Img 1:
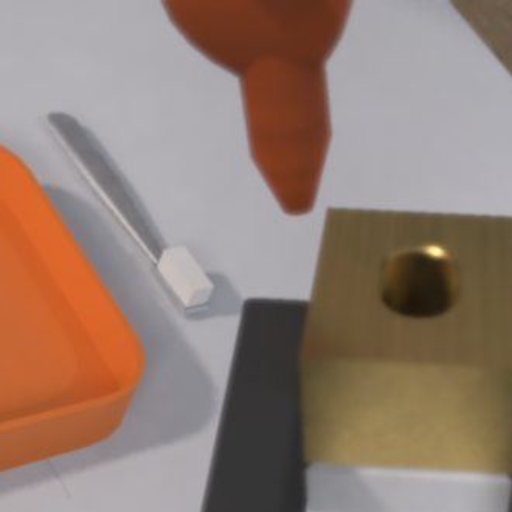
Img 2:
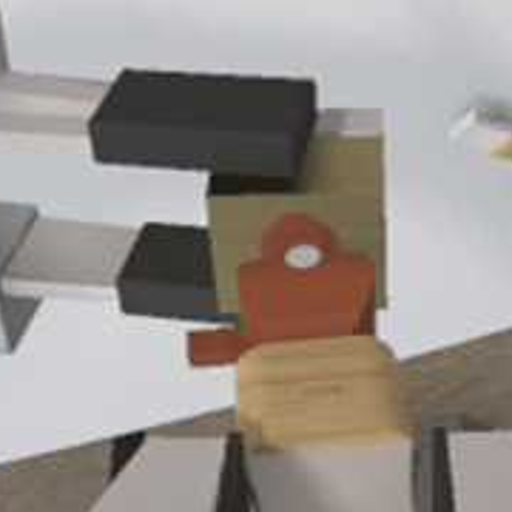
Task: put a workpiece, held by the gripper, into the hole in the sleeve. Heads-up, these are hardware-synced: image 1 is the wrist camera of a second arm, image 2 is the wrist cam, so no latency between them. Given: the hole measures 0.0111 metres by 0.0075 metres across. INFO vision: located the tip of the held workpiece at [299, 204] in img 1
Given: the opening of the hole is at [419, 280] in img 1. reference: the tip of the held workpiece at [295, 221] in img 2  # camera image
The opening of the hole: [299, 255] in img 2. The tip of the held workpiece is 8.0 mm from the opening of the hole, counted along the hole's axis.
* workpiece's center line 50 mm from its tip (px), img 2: [333, 488]
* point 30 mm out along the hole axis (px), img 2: [291, 404]
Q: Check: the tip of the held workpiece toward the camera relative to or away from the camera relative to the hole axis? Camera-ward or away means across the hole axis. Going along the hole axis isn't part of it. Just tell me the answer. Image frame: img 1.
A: away
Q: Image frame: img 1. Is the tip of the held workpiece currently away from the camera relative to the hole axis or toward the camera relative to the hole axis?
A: away
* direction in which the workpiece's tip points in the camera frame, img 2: [-0.13, -0.44, 0.89]
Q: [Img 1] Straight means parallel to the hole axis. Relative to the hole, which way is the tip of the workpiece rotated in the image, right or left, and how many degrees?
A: Right, 4 degrees
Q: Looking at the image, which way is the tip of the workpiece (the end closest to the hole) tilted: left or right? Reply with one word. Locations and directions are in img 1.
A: right
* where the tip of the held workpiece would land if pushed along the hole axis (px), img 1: [302, 272]
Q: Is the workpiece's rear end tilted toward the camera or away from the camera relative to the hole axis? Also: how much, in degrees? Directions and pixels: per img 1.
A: away, 7 deg
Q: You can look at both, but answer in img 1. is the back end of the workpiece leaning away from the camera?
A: yes
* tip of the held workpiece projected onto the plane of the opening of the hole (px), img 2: [297, 187]
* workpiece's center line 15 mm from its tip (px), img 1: [280, 46]
